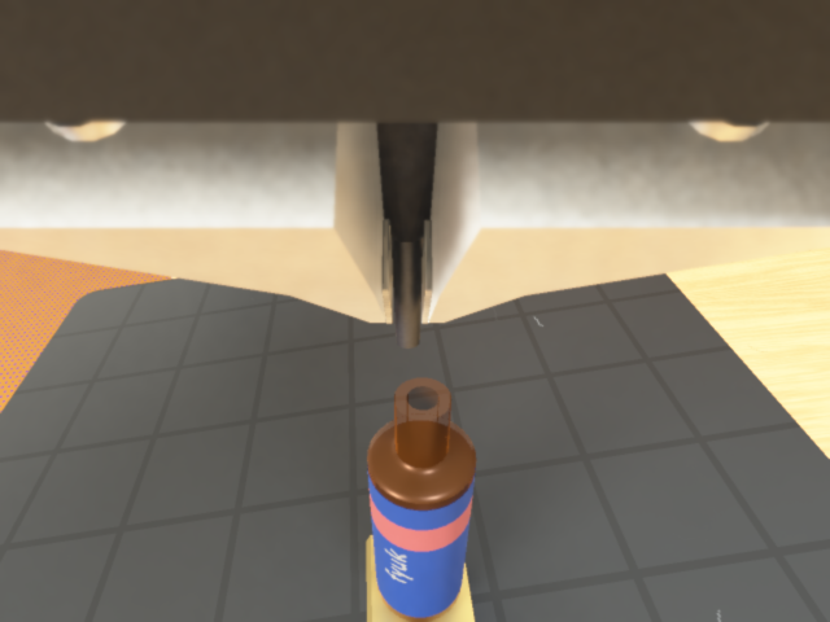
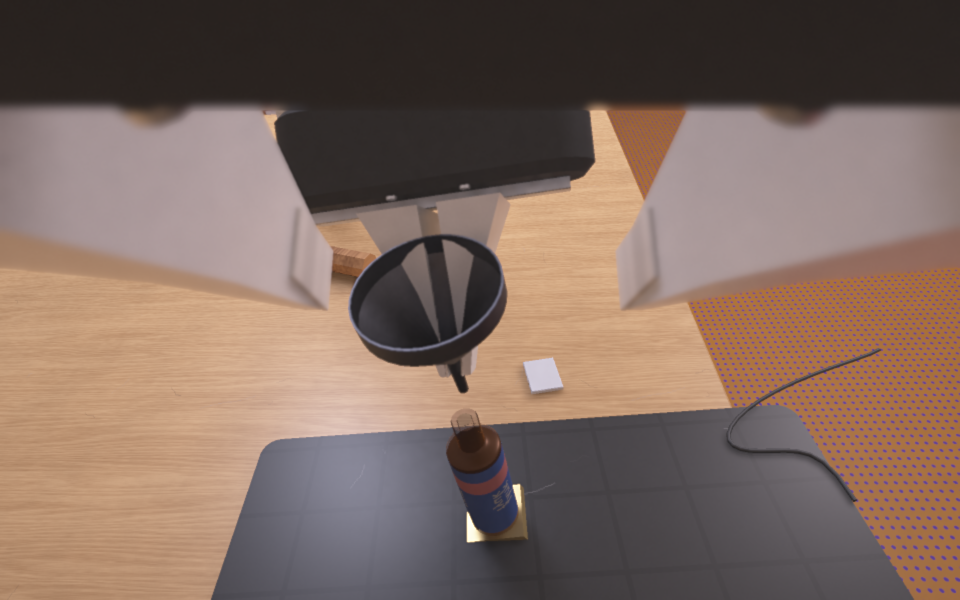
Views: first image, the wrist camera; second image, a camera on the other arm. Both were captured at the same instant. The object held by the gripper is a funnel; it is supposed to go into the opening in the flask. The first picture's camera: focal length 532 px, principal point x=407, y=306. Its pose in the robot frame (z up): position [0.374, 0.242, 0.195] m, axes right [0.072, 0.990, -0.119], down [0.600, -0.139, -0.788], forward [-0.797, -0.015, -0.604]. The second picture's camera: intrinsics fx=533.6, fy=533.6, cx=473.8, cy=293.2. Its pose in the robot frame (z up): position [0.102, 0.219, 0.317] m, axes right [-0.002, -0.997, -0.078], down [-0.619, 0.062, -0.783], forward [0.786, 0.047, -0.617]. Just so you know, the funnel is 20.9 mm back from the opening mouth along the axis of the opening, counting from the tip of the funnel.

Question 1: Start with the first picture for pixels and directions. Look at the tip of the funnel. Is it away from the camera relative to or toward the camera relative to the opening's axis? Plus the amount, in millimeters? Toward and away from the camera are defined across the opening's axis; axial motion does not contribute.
2.4 mm toward
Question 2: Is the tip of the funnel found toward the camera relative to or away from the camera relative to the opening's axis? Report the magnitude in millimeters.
2.4 mm toward
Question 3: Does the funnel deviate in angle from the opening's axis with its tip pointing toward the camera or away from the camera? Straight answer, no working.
Toward
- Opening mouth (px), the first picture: x=422, y=398
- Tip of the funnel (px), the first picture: x=407, y=341
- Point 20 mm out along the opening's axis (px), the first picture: x=423, y=338
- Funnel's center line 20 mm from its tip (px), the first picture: x=407, y=261
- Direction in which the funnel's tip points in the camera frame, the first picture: [0.01, 0.87, 0.49]
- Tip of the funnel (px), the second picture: x=463, y=389
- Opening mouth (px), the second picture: x=464, y=419
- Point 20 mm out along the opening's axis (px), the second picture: x=456, y=394
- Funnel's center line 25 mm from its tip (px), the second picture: x=452, y=359
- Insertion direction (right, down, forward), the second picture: [0.19, 0.77, 0.61]
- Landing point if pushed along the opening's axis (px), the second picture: x=471, y=415
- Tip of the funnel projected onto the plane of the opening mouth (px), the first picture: x=408, y=404
